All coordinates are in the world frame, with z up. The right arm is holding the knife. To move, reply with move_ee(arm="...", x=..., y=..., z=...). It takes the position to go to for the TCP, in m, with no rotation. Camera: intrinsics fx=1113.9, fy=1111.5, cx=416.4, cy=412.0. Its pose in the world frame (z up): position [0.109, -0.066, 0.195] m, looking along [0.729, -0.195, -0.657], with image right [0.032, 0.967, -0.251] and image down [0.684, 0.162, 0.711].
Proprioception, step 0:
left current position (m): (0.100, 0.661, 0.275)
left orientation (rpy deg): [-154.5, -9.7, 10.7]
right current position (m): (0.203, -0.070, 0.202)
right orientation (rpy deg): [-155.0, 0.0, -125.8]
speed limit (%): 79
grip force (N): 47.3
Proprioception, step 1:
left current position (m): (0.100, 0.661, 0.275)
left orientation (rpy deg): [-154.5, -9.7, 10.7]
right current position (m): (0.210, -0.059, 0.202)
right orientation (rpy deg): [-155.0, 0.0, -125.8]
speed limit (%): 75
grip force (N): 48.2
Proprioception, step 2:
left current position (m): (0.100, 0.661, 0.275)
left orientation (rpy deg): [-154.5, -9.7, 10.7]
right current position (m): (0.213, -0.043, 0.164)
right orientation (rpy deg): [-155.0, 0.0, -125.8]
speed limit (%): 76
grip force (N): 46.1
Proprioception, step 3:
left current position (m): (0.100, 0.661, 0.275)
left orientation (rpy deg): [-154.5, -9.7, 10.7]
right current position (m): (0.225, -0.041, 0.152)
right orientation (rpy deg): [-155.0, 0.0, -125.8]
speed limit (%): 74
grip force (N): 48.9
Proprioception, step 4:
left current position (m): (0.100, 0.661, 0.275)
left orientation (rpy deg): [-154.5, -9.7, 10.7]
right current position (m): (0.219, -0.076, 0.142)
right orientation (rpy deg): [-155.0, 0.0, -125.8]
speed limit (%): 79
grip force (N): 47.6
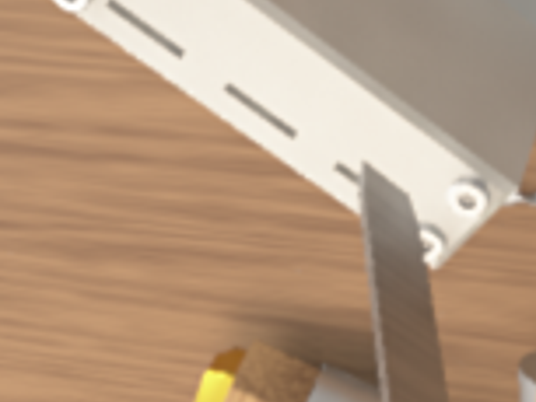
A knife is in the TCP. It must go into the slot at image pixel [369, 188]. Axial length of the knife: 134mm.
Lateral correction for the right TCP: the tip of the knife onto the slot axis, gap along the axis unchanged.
move_ee(arm="right", x=0.229, y=-0.082, z=0.142)
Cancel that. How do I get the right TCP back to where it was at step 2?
move_ee(arm="right", x=0.213, y=-0.043, z=0.164)
